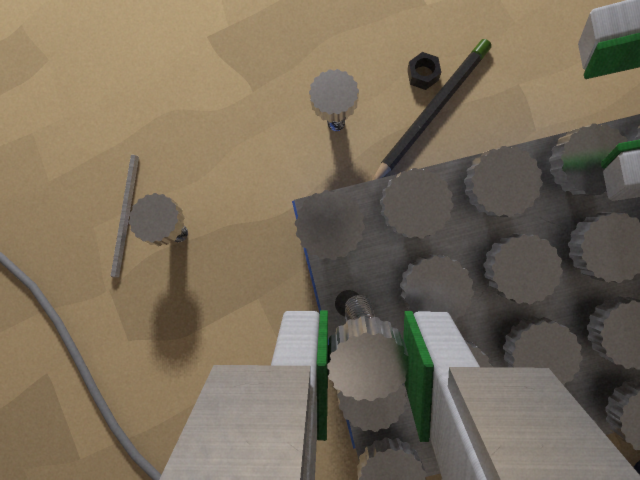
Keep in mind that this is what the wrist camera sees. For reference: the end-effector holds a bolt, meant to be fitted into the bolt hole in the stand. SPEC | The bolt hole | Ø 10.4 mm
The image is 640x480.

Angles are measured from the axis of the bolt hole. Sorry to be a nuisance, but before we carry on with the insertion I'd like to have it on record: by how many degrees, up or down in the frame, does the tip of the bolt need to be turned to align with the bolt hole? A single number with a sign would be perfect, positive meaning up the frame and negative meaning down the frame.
-20°
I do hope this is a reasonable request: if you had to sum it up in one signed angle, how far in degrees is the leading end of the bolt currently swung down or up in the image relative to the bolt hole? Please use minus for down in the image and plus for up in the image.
+20°
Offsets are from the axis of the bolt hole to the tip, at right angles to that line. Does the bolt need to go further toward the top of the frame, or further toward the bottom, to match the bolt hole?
Further toward the bottom
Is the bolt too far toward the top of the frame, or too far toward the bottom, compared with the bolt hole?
Too far toward the top
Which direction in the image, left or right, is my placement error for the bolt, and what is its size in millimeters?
Right, 2.8 mm
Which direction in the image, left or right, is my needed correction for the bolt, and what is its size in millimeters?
Left, 2.8 mm
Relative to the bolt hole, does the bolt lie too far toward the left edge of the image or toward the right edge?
It lies too far toward the right edge.
